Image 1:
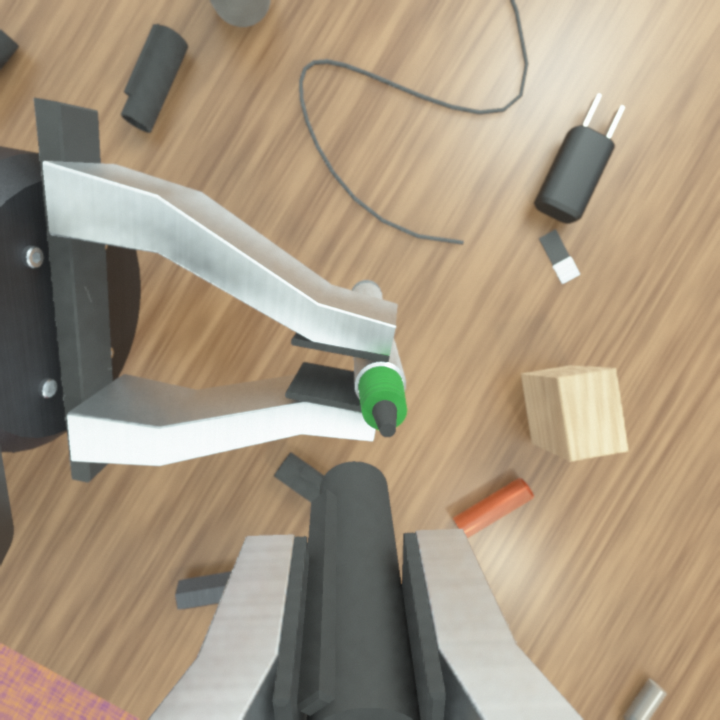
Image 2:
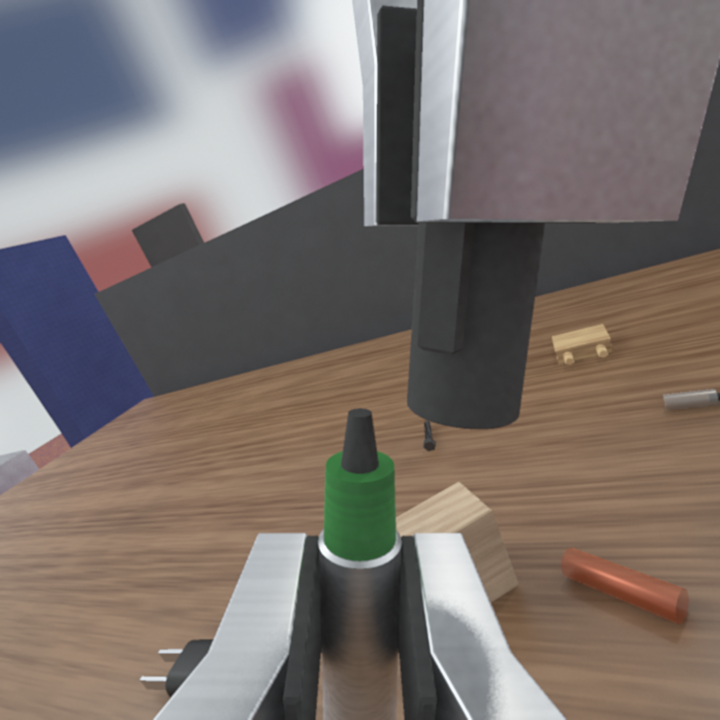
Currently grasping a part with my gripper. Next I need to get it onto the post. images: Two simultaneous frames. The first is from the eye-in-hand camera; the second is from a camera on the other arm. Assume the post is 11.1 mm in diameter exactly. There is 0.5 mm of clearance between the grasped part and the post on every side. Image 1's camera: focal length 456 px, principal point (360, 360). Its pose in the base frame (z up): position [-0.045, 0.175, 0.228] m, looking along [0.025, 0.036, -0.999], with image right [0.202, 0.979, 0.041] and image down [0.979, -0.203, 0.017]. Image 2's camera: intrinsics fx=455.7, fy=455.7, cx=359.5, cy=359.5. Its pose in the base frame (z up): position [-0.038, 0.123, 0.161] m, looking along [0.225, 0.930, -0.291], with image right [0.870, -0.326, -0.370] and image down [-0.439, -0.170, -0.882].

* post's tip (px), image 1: (387, 430)
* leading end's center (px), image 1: (353, 487)
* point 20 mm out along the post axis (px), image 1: (398, 496)
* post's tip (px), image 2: (359, 412)
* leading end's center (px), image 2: (461, 408)
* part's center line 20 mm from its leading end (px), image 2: (477, 247)
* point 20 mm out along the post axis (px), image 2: (359, 266)
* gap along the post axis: 2.5 mm
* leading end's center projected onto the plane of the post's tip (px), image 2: (460, 427)
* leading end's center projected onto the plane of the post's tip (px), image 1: (353, 480)

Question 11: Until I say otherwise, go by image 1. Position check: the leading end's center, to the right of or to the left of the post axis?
left

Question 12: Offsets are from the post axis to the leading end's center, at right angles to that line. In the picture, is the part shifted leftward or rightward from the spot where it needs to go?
It's shifted leftward.

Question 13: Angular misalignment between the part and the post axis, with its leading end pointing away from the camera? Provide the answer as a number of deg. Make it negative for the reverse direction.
-2

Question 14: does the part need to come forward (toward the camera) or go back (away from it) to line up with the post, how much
forward, 11.4 mm

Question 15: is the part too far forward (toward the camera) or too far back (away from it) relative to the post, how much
too far back, 11.4 mm
